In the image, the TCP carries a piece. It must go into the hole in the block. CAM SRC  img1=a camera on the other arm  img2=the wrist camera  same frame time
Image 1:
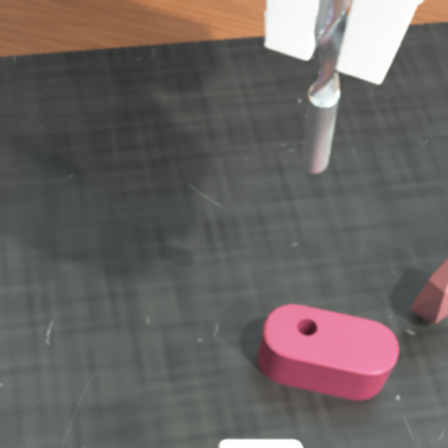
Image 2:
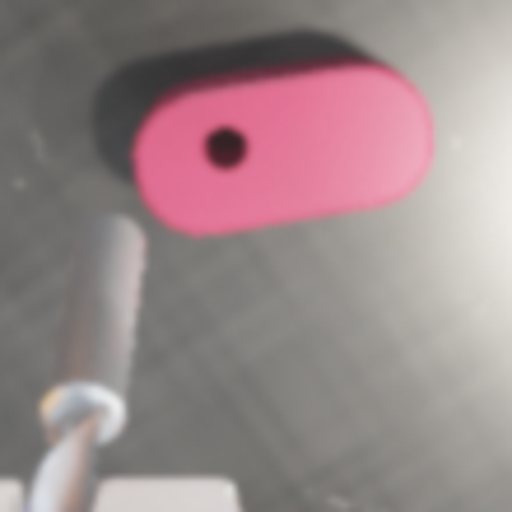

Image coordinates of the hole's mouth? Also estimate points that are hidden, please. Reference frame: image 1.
x=307, y=327
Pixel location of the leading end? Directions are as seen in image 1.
x=314, y=162
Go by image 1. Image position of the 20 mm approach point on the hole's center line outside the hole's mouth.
x=319, y=289
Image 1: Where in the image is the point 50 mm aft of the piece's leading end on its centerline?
x=334, y=19
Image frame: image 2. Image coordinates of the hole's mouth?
x=225, y=148
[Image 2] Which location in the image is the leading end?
x=110, y=238
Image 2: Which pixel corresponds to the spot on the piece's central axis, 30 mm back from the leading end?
x=79, y=432
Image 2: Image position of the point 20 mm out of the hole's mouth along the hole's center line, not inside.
x=224, y=174
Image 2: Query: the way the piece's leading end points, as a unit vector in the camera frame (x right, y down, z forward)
[0.01, -0.74, 0.67]
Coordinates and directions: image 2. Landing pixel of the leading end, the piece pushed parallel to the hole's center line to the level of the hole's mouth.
x=150, y=134
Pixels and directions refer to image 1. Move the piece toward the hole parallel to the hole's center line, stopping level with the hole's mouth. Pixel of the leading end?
x=278, y=310
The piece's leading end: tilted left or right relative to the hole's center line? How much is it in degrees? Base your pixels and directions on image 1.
right, 2.8 degrees
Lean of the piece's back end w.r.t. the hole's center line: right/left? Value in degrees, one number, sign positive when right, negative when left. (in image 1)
-2.8
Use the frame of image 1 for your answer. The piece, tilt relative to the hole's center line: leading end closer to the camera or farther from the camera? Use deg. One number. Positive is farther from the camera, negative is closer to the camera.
17.6
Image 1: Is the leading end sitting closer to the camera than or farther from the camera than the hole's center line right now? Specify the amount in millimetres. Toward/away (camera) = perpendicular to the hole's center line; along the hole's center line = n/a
farther, 3.8 mm
